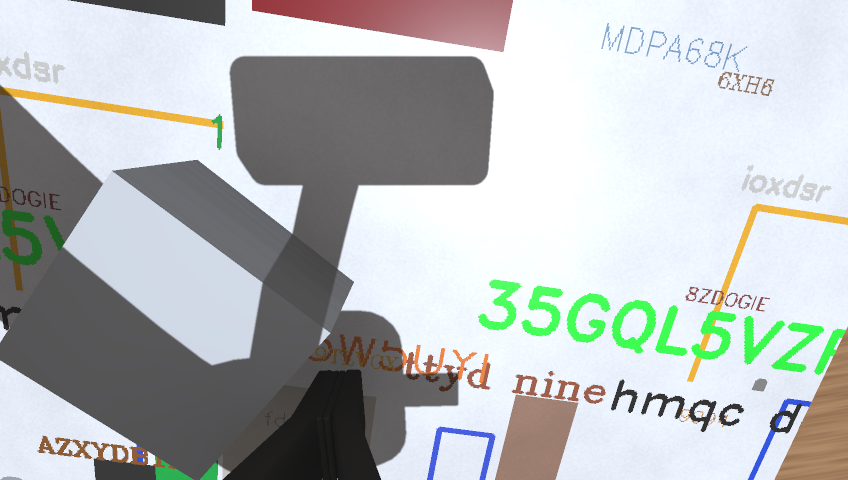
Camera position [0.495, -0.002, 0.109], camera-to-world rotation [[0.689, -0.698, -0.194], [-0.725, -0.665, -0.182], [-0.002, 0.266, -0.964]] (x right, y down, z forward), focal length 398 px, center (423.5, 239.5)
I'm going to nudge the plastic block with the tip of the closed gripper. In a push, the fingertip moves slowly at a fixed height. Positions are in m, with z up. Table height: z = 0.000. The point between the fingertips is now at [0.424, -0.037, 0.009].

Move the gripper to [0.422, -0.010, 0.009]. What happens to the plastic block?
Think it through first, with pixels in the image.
The push goes from [342, 399] to [265, 345].
In the image, it goes mostly left.
The center of mass is at [197, 313]. Projected to the push's height, it's at [210, 303].
The push's line passes through the center of mass.
Pushing left, through the center of mass, slides it with almost no turn.
Answer: It slides along with almost no turn.
